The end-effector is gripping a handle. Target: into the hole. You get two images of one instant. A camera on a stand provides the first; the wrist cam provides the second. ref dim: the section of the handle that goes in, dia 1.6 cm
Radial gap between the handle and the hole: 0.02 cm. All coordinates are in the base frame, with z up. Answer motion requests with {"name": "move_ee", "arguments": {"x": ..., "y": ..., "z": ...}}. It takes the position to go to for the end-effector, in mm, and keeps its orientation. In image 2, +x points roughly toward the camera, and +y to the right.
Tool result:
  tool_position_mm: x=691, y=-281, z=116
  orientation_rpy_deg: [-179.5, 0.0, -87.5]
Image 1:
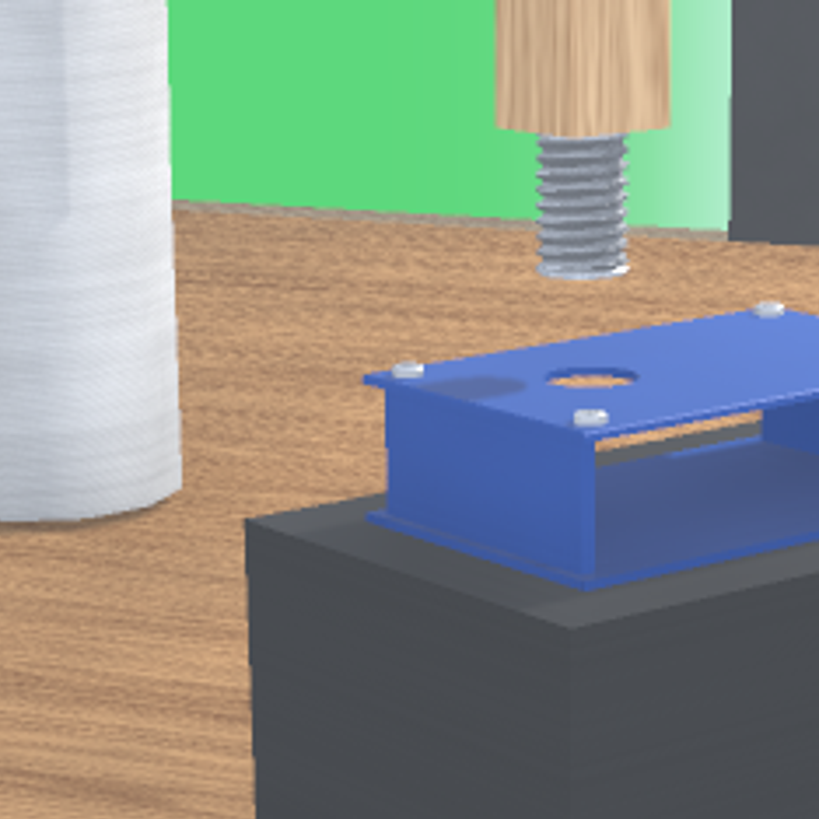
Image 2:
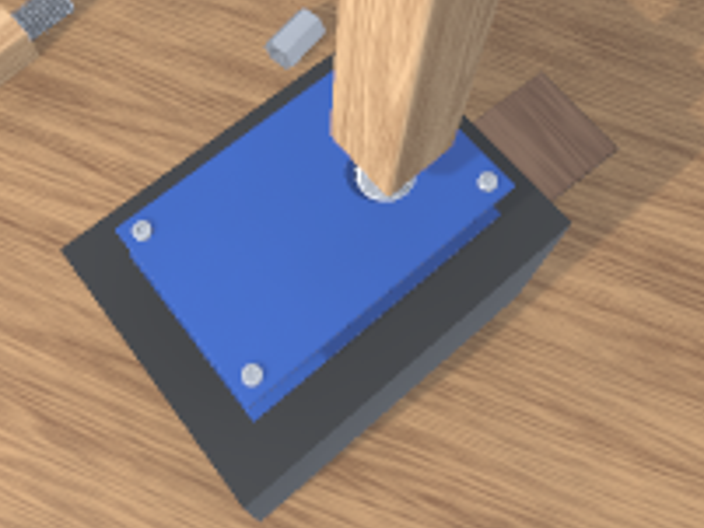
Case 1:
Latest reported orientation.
[-179.5, 0.0, -87.5]
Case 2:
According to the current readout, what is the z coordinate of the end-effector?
116
